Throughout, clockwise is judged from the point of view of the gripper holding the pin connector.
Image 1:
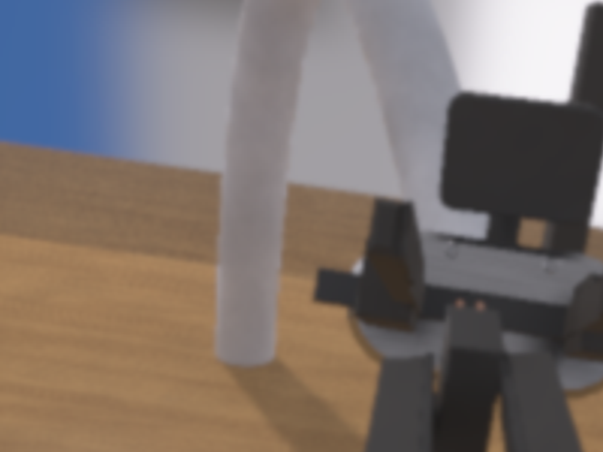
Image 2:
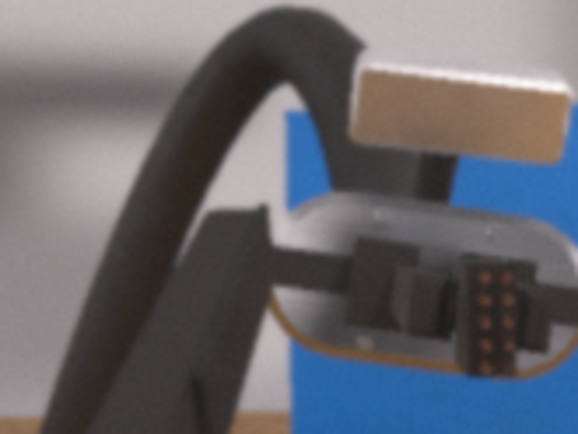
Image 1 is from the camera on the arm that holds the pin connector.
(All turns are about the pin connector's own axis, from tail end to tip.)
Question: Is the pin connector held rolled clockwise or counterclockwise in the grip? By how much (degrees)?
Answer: Clockwise, 9°

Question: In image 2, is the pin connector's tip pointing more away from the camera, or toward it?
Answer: Toward
